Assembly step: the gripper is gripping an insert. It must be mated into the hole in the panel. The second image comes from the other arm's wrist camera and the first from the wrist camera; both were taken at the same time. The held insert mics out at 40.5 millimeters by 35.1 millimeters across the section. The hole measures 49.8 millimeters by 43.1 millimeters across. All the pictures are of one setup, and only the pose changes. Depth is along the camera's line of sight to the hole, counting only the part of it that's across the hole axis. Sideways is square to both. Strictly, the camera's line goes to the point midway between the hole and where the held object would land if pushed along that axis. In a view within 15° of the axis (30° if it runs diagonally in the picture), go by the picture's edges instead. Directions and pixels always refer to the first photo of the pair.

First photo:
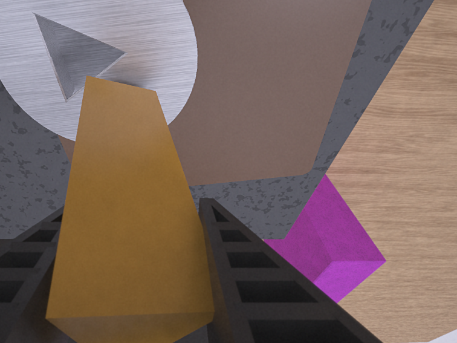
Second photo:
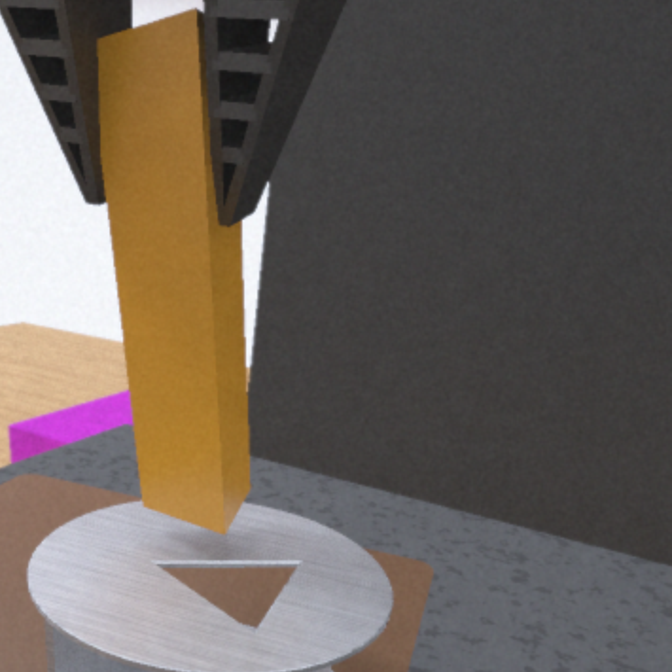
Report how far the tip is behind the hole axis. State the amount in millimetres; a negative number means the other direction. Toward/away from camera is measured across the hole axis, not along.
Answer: 9
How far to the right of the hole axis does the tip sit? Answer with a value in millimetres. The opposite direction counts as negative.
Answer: 30
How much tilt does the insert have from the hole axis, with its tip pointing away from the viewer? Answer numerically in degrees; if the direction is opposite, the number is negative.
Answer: 6
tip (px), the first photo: [118, 101]
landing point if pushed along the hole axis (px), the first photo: [120, 92]

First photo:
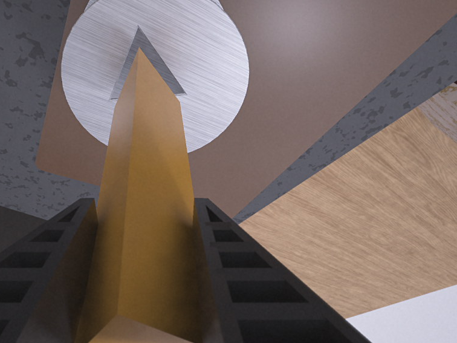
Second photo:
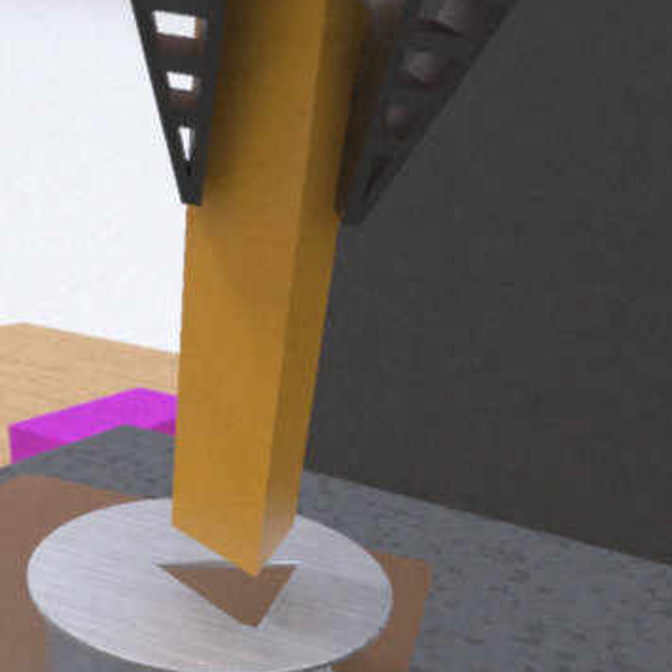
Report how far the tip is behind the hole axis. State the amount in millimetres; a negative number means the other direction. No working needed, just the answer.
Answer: -1
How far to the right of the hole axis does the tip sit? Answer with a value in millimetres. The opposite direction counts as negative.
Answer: 0
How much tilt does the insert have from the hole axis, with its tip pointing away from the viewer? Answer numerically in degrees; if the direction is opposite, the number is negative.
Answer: 0
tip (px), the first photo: [144, 87]
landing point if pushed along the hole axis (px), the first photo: [145, 75]

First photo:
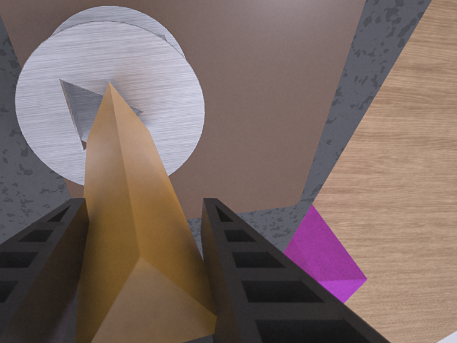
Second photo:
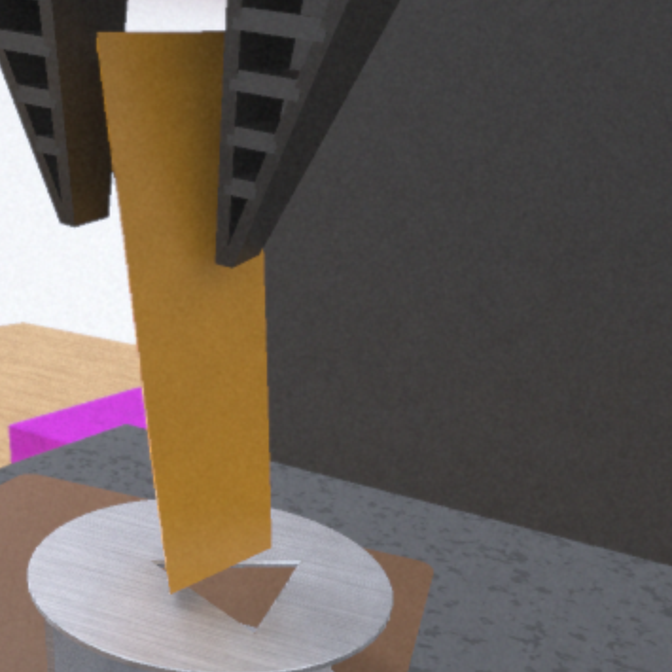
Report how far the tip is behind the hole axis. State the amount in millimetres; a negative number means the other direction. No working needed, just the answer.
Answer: -4
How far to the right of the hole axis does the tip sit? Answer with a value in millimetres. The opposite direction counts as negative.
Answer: 12
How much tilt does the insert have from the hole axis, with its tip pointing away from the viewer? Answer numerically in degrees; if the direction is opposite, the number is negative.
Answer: 8
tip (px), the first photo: [115, 119]
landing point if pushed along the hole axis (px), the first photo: [116, 114]

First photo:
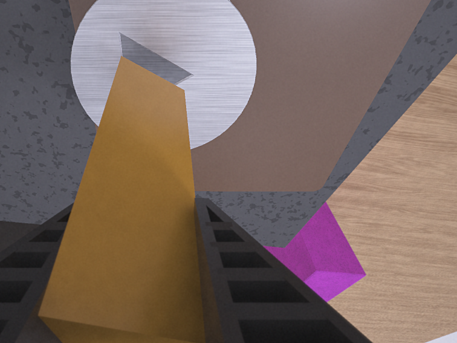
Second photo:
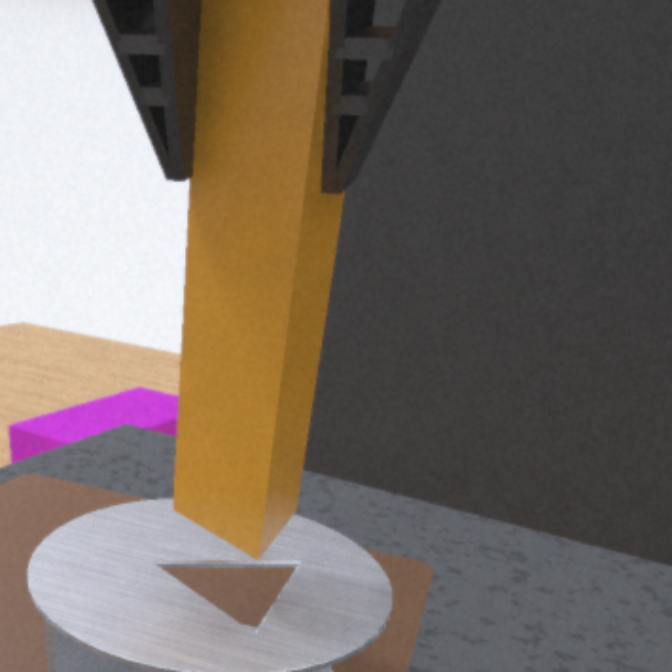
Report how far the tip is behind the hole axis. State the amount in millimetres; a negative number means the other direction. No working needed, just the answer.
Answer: 0
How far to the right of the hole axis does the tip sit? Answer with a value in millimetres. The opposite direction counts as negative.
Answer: 0
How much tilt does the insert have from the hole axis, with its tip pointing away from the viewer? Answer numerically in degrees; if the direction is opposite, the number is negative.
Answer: 0
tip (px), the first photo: [144, 90]
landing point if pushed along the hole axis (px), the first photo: [146, 75]
